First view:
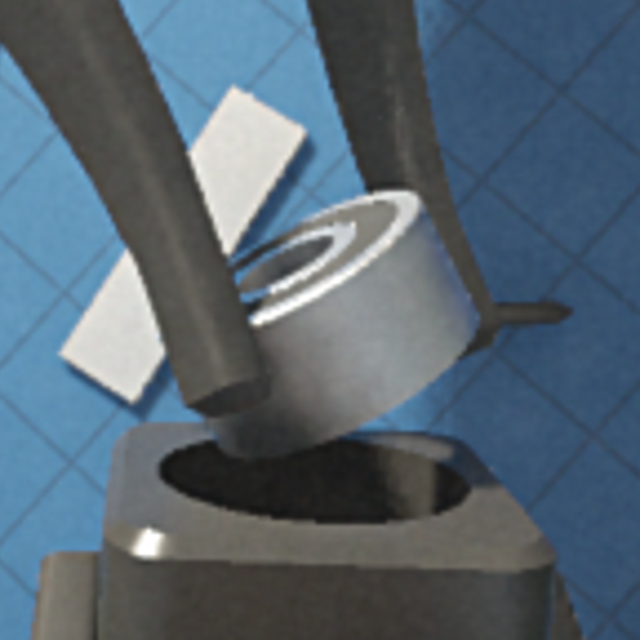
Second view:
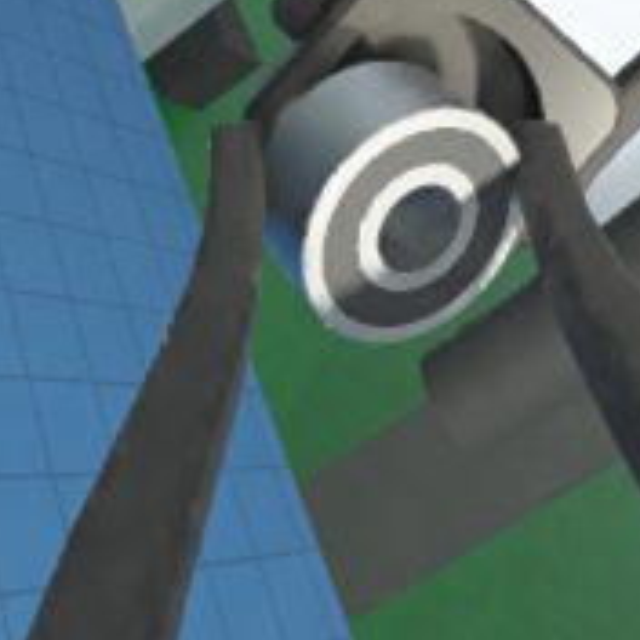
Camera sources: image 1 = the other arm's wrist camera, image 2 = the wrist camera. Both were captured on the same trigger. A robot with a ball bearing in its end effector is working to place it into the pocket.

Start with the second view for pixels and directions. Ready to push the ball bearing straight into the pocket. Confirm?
No. Tilt the ball bearing's tail end 25.8 degrees to the left and 16.8 degrees toward the top of the picture, pivoting on its leading end. Shift the ball bearing 1.1 cm to the right and 0.5 cm toward the top of the picture. Then push it straight in.
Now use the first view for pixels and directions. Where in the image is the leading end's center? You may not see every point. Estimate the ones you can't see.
(345, 374)
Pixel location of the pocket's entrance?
(312, 474)
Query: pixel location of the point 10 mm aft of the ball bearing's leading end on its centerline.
(307, 304)
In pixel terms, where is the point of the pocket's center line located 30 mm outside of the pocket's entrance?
(327, 212)
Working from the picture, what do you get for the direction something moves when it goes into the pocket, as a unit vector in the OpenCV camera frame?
[-0.05, 0.99, 0.11]
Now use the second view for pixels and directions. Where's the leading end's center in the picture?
(363, 172)
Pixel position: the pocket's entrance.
(431, 124)
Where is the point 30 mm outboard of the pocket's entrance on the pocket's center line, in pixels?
(459, 168)
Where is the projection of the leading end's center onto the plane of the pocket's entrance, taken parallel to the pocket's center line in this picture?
(359, 158)
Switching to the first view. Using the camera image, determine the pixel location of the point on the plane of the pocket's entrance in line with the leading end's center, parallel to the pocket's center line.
(340, 449)
